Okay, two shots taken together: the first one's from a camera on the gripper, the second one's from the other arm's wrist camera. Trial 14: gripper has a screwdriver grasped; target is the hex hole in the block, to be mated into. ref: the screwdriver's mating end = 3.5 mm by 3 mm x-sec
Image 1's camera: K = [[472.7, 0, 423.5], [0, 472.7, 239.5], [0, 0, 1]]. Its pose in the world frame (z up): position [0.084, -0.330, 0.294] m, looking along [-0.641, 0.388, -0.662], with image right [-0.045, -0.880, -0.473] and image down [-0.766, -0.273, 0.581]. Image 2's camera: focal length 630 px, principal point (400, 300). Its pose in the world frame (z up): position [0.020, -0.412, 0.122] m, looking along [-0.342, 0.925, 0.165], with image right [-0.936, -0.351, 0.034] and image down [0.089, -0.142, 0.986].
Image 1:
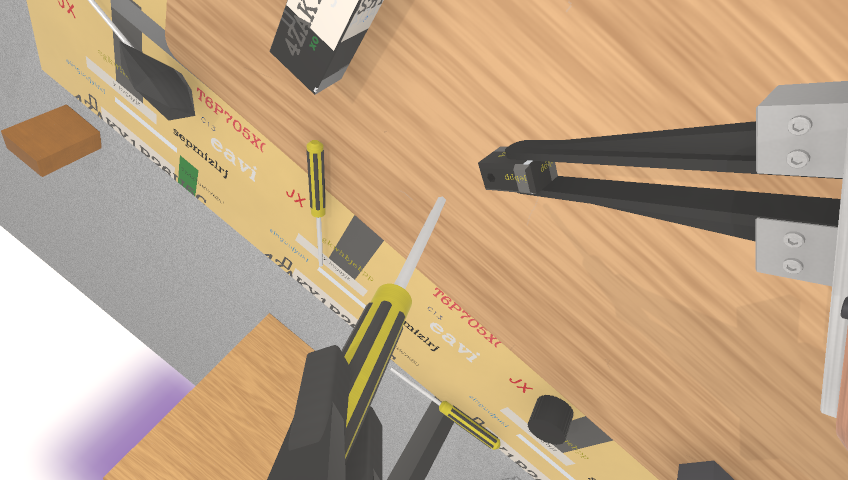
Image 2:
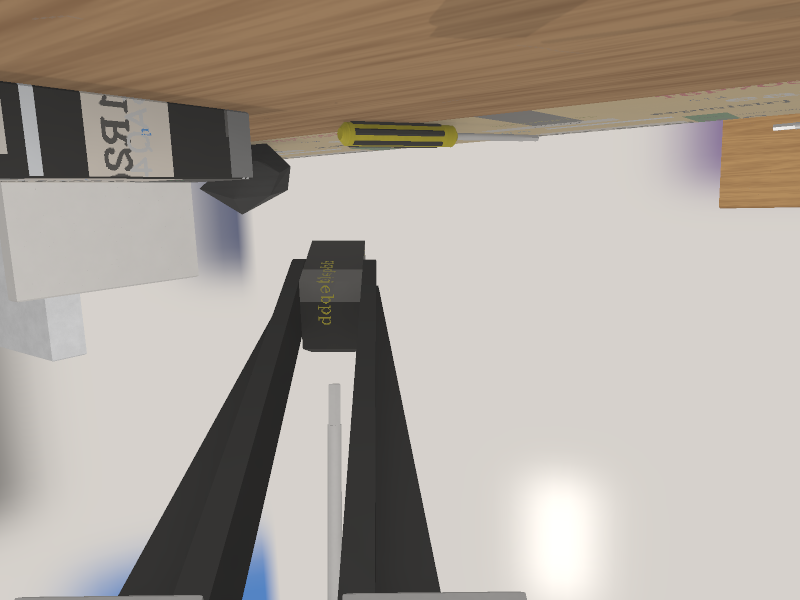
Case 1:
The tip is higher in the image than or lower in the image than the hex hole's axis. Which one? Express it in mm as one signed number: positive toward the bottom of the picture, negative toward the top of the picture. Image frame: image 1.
-4.5

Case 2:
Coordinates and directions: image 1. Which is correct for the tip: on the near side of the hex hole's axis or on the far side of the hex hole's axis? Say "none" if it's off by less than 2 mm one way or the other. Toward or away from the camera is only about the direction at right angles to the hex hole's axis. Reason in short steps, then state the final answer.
Image 1: tip at (441, 200), hex hole at (491, 177)
Image 2: tip at (334, 383), hex hole at (336, 316)
Let g be the gap along the axis, d the offset away from image 1's camera, and s the offset downward in image 1
s ≈ -4.5 mm
In image 1 it looks 19.1 mm out along the axis: 0.75 g + 0.67 d + 0.01 s = 19.1
In image 2 it looks 16.8 mm out along the axis: 0.9 g - 0.35 d + 0.24 s = 16.8
Solving: g = 21.6 mm, d = 4.4 mm
=> Far side

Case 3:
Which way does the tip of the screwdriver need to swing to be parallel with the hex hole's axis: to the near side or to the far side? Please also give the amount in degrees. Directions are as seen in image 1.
Near side, 26°

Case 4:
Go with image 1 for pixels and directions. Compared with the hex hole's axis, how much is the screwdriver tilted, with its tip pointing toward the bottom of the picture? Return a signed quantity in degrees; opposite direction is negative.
-14

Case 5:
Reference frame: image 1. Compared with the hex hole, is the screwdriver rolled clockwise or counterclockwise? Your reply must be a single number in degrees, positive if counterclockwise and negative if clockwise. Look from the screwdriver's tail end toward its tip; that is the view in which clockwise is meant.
-5

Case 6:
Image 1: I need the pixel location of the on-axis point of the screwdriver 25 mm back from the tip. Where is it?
(423, 236)

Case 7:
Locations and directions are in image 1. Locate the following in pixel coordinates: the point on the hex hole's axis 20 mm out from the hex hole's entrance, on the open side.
(457, 203)

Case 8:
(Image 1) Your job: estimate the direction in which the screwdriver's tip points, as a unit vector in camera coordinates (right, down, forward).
[0.26, -0.54, 0.80]

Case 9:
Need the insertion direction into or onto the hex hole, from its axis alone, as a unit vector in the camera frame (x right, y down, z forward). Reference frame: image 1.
[0.68, -0.53, 0.51]

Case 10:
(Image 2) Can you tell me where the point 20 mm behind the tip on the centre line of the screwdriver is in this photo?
(334, 465)

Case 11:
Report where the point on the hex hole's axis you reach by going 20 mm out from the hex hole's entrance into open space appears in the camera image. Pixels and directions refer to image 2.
(339, 391)

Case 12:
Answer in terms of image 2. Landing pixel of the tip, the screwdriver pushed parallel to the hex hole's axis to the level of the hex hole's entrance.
(331, 305)

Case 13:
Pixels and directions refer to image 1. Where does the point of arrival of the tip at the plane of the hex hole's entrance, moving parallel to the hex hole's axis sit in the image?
(477, 173)
